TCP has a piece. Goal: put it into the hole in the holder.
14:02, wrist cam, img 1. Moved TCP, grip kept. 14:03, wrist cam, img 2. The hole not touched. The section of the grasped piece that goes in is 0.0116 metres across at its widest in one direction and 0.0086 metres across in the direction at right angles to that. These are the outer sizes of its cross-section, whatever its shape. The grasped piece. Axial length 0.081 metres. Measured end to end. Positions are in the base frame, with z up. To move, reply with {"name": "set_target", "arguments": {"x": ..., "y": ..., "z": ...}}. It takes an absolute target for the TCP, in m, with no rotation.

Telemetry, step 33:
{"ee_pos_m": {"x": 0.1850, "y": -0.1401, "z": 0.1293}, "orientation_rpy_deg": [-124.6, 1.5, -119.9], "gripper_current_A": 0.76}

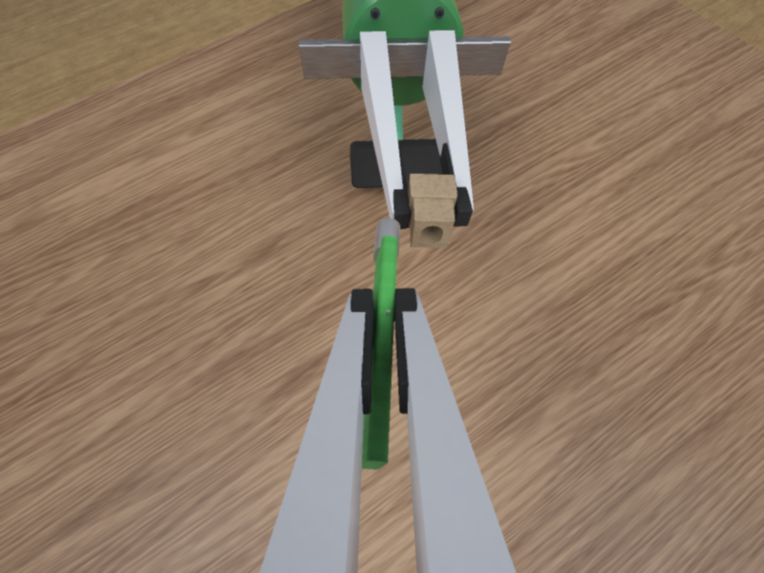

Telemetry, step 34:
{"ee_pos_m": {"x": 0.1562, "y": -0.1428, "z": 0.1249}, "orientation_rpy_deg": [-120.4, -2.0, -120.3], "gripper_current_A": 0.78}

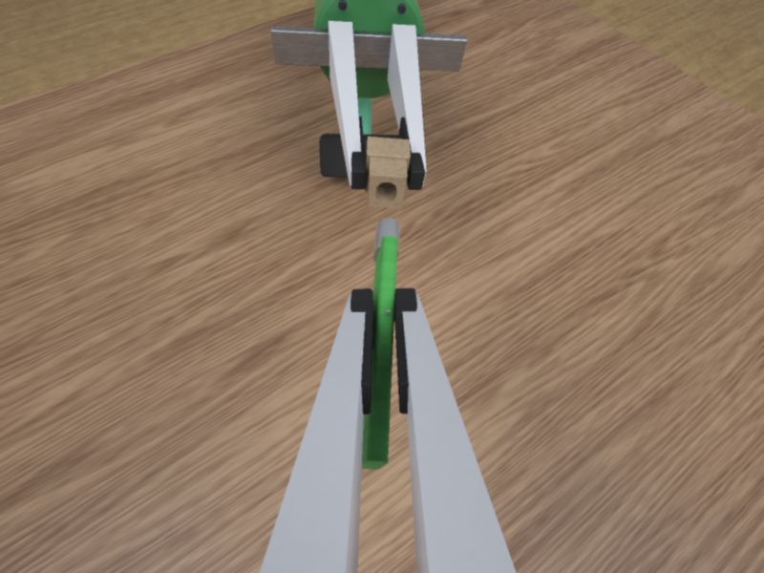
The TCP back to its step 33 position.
{"name": "set_target", "arguments": {"x": 0.1850, "y": -0.1401, "z": 0.1293}}
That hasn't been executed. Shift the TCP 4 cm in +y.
{"name": "set_target", "arguments": {"x": 0.1562, "y": -0.1028, "z": 0.1249}}
